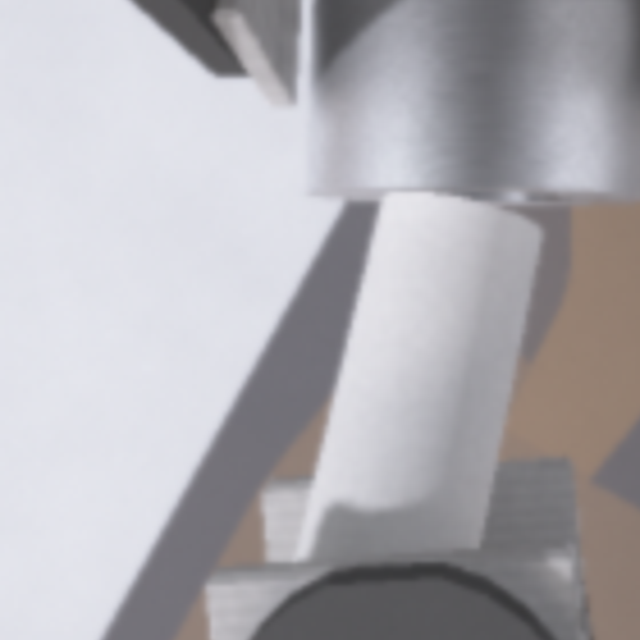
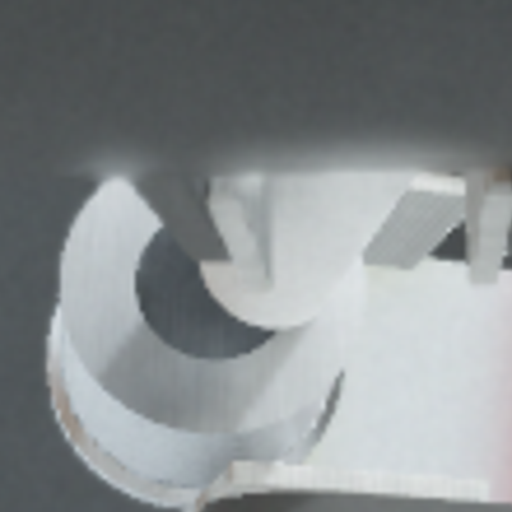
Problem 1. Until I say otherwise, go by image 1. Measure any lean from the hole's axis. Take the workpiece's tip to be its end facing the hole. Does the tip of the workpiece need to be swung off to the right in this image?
No.
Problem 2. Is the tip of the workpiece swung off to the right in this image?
Yes.
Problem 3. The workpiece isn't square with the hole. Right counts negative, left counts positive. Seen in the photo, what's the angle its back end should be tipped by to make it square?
-11°
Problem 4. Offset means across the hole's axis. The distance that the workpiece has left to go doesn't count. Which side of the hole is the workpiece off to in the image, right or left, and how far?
Left, 1 mm
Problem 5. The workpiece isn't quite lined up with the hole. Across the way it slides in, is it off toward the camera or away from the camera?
toward
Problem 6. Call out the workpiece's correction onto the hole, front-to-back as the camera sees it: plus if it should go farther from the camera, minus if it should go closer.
+4 mm
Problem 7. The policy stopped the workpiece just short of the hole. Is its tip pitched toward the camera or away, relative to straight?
Its tip is pitched away from the camera.
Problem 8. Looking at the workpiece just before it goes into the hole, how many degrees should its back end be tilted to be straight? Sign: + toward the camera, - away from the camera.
-11°
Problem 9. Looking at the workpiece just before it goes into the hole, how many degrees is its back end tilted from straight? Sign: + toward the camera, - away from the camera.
+11°
